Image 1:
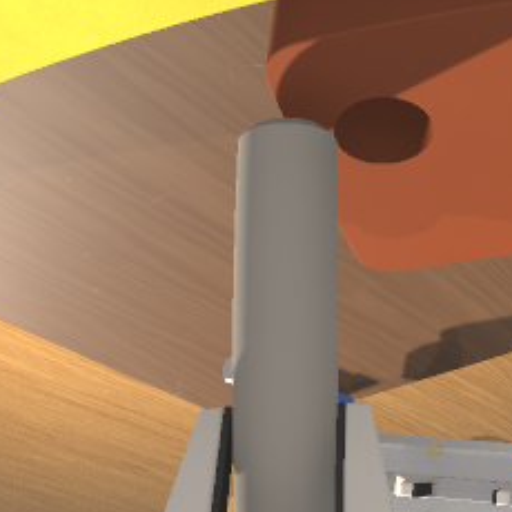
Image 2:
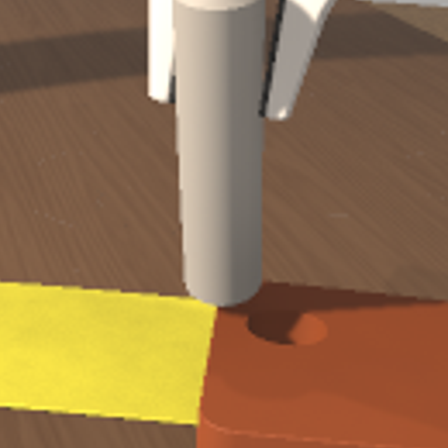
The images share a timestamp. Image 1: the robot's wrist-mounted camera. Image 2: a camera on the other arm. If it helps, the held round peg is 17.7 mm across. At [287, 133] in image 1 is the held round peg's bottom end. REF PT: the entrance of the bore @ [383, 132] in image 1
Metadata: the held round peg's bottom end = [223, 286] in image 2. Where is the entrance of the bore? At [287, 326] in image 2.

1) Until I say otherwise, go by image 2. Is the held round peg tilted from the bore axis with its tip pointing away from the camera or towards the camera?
away

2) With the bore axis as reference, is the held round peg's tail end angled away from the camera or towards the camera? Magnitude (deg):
towards, 18.6°

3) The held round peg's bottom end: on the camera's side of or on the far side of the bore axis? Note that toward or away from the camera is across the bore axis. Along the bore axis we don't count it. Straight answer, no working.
far side

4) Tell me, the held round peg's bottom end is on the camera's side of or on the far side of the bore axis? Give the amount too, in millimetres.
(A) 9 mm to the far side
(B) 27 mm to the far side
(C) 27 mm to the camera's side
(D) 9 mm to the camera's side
A
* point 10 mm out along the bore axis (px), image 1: [384, 172]
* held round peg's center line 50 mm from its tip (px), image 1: [285, 415]
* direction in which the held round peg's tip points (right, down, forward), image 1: [-0.02, -0.99, 0.13]
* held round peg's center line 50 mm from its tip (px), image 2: [219, 104]
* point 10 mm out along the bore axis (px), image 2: [291, 286]
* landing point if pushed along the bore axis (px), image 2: [222, 303]
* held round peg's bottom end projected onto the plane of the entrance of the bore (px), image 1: [289, 115]
